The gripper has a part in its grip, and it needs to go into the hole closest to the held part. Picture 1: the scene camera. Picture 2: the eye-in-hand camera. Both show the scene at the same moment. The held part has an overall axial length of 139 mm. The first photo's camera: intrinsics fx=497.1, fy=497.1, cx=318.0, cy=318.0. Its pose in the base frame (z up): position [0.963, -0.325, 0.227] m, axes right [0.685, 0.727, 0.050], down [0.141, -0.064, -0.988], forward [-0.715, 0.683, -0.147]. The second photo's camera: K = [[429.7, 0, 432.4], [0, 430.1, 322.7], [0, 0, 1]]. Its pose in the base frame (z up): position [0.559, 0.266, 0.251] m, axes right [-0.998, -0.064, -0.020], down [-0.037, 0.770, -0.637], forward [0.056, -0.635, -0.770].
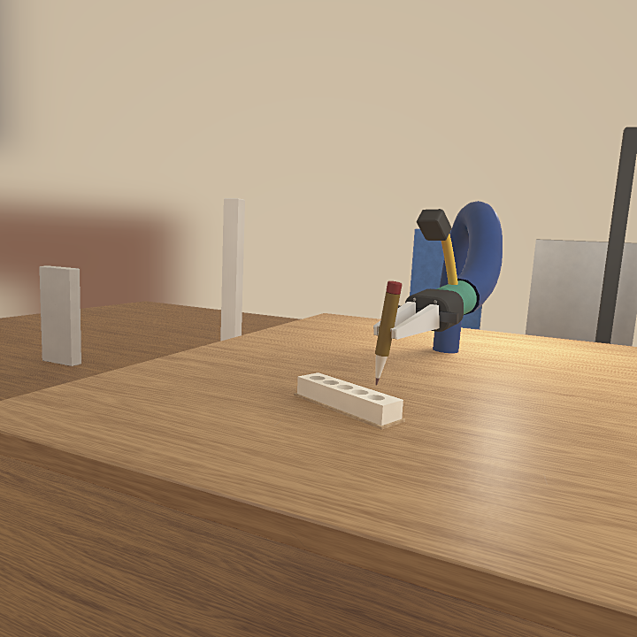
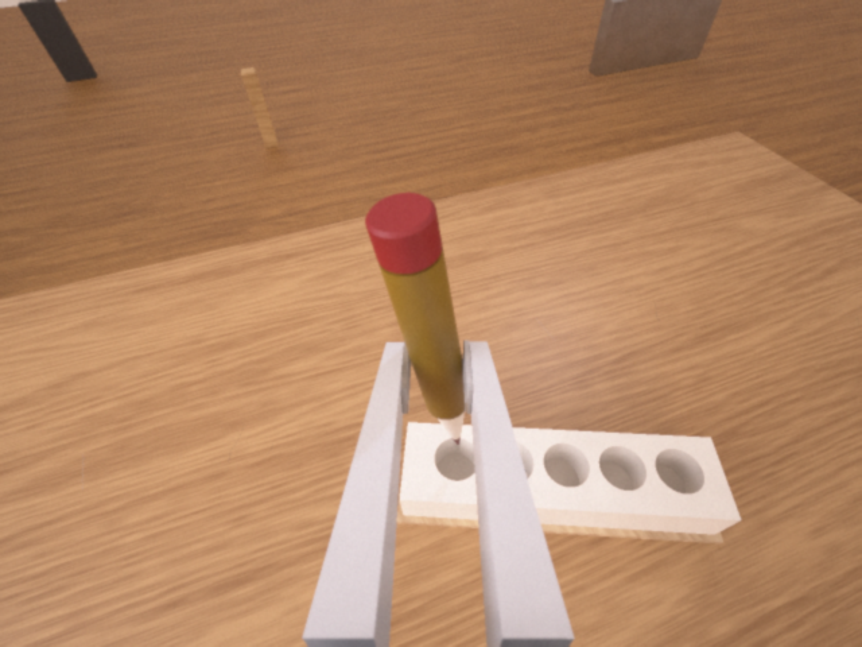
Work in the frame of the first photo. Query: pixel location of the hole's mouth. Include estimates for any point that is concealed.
(376, 397)

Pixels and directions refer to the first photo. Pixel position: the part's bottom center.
(376, 385)

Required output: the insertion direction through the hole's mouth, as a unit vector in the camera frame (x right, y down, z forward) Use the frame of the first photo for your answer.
[-0.05, 0.99, 0.15]

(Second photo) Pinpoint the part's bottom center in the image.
(458, 443)

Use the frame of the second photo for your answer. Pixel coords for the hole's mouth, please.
(456, 458)

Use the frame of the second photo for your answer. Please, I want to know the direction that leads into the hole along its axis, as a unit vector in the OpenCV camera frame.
[0.02, 0.64, 0.77]

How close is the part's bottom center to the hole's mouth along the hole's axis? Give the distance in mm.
17.0 mm

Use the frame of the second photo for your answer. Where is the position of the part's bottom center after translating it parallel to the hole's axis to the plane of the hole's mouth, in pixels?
(457, 456)

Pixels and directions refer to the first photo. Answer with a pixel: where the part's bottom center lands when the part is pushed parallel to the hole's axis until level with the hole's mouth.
(375, 397)
